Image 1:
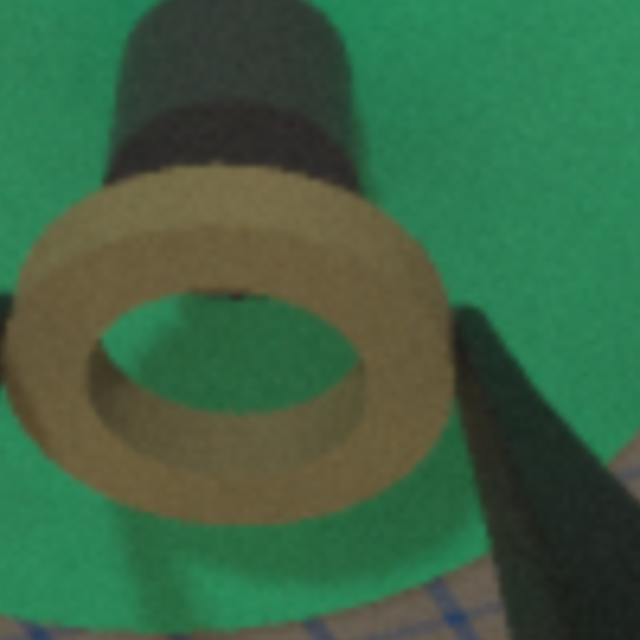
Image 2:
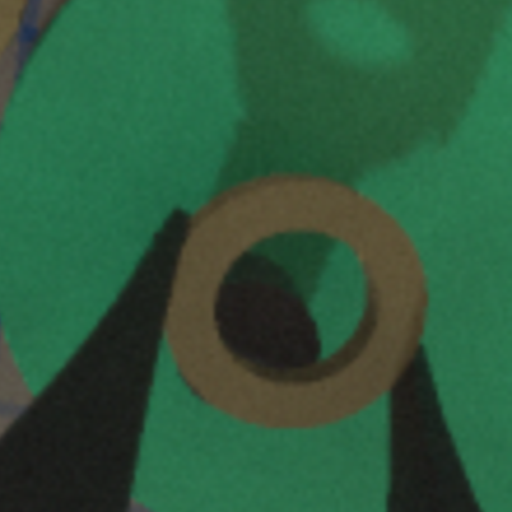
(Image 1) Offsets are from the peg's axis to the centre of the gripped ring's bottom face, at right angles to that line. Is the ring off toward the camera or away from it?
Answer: away
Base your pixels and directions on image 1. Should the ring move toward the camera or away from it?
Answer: toward
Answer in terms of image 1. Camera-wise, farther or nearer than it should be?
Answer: Farther
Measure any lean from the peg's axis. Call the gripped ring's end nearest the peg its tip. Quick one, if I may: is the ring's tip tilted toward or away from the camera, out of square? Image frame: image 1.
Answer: Toward
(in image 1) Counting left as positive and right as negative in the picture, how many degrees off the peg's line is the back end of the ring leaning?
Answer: 2°
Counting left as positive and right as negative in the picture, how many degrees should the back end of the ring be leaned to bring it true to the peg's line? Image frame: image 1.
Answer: -2°
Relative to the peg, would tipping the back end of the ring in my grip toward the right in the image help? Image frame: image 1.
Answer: Yes
